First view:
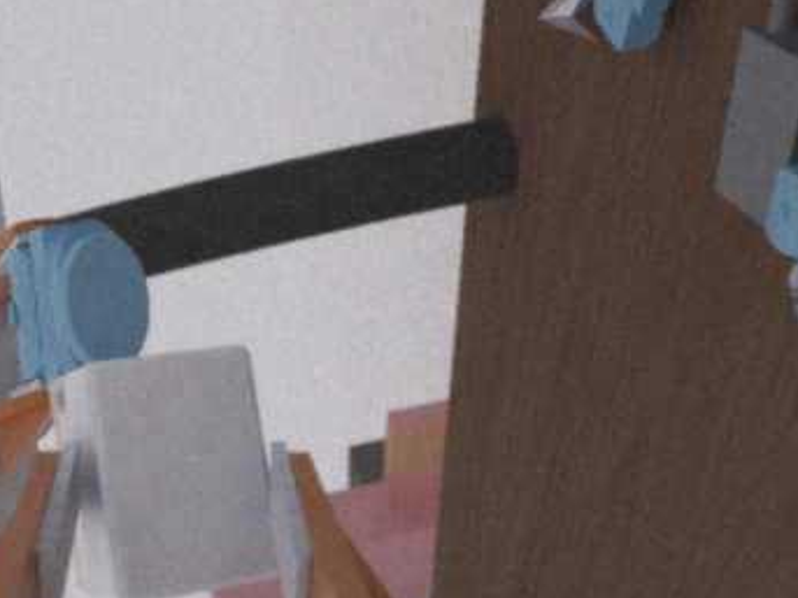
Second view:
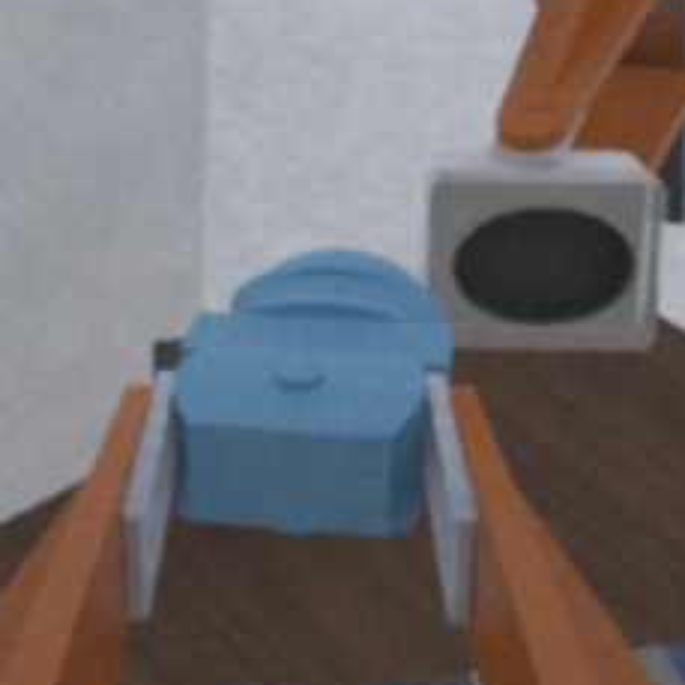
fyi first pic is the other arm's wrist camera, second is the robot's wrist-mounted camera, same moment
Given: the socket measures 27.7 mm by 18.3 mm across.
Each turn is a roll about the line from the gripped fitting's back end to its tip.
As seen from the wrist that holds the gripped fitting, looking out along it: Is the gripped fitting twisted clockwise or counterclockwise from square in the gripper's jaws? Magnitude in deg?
0°

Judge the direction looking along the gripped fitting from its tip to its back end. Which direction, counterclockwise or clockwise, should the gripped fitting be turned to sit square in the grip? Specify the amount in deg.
0°

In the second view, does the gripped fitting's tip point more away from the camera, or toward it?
Away

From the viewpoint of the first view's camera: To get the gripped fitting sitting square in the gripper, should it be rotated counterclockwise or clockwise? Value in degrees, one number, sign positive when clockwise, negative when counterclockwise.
0
